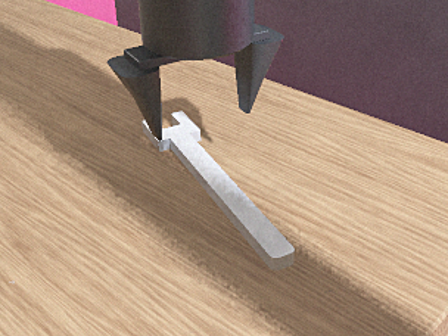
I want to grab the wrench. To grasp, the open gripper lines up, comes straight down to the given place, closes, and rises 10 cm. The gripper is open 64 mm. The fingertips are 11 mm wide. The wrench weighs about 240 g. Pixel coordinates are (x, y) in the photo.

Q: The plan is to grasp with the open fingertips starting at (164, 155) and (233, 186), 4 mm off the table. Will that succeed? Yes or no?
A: No
